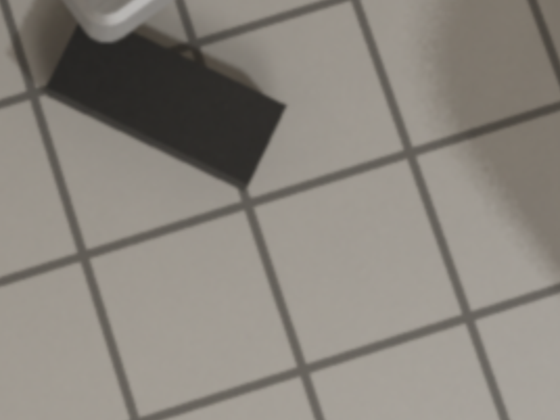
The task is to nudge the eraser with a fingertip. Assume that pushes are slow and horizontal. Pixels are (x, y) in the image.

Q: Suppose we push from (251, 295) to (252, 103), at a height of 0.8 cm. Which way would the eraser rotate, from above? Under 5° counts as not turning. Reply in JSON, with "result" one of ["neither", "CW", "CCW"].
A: {"result": "CCW"}
